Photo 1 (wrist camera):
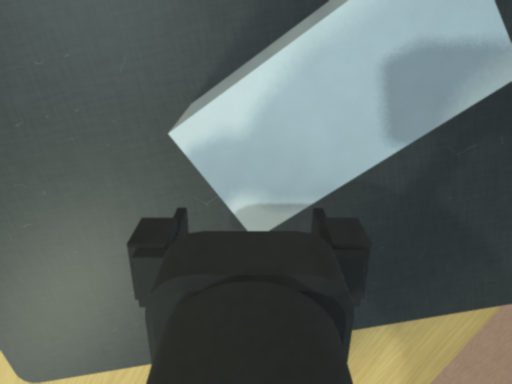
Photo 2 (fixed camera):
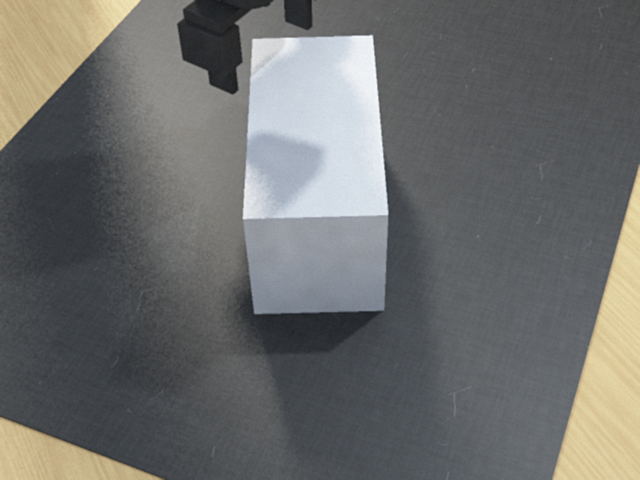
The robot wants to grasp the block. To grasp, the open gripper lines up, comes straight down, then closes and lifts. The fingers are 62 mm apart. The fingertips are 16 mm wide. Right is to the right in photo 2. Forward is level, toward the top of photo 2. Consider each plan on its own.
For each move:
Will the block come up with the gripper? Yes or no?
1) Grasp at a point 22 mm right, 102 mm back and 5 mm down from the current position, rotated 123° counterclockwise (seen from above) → No
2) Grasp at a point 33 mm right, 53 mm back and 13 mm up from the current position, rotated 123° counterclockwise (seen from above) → No
